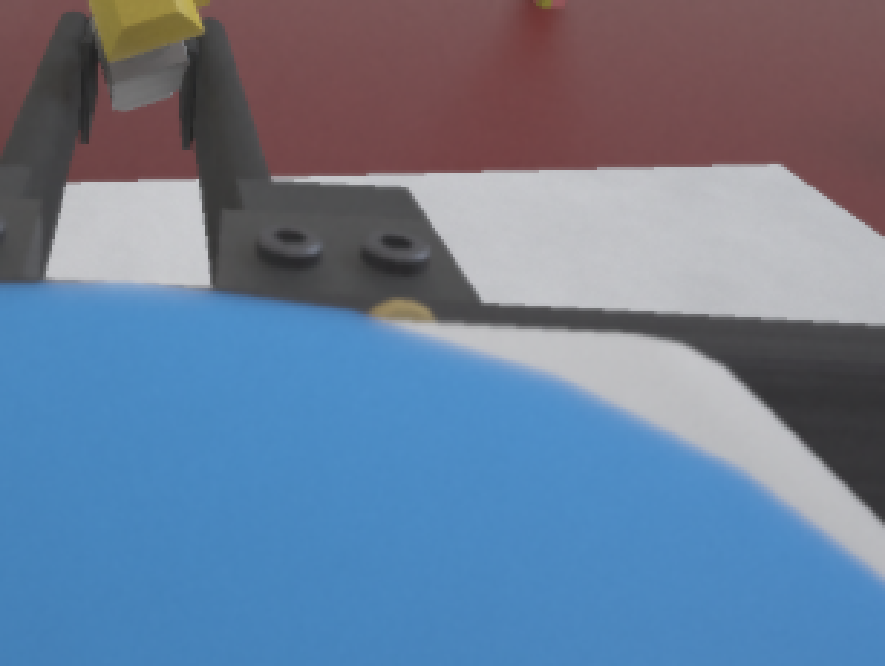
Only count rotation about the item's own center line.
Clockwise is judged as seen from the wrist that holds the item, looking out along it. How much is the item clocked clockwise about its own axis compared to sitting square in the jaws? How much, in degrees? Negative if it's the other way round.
-20
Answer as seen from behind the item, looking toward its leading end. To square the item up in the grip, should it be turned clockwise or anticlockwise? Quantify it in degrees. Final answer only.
clockwise, 20°
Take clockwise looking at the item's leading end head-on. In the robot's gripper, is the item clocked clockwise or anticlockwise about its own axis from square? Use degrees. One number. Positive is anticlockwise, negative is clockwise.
-20
